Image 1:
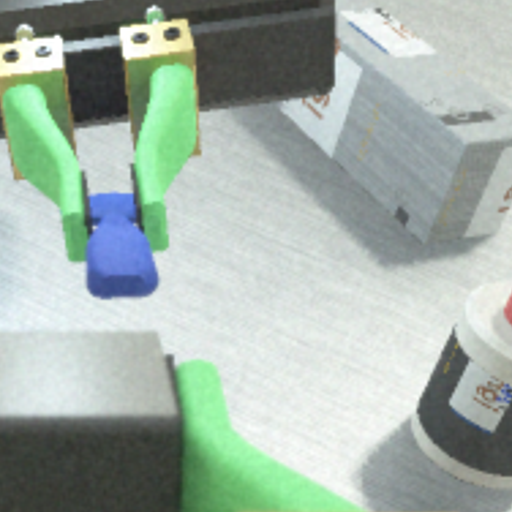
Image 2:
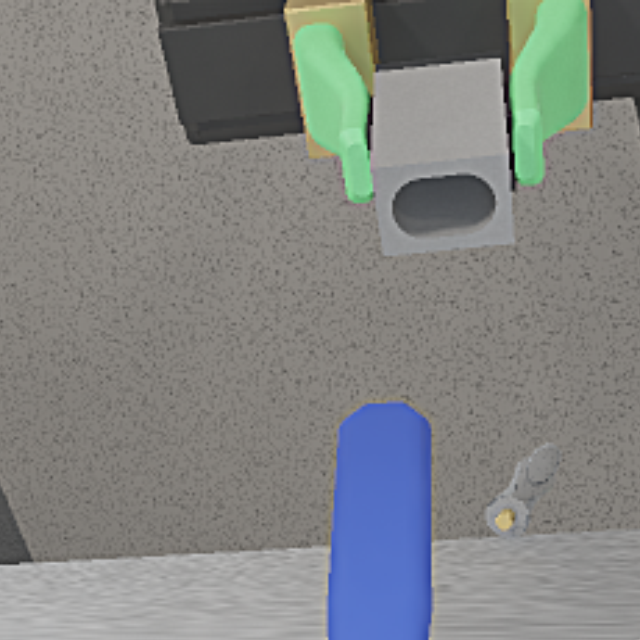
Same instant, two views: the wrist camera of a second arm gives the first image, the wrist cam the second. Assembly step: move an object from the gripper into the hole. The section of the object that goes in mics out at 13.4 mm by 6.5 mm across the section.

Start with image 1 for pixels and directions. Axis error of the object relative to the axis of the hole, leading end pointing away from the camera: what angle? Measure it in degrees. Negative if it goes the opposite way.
0
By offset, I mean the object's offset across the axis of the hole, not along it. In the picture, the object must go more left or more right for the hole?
More left
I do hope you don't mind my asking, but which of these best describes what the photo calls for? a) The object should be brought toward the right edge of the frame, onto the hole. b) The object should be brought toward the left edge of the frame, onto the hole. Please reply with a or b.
b
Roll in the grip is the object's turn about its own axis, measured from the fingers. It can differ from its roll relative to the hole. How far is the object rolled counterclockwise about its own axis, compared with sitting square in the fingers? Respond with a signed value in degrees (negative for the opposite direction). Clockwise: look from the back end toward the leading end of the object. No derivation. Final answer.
5
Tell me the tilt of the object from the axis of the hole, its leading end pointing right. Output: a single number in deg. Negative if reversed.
0
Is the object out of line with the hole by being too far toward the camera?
Yes
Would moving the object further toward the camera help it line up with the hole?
No
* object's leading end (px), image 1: (122, 285)
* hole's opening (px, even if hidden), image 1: (65, 394)
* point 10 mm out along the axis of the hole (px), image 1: (66, 373)
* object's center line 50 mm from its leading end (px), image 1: (116, 239)
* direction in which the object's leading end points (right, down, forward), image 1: [0.00, 0.28, -0.96]
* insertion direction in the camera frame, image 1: [0.00, 0.28, -0.96]
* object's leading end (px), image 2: (385, 413)
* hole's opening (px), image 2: (444, 207)
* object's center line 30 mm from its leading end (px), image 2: (380, 560)
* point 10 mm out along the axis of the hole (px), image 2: (444, 237)
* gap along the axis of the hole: 59.1 mm
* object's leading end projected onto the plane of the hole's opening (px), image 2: (391, 199)
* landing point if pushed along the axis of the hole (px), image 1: (134, 375)
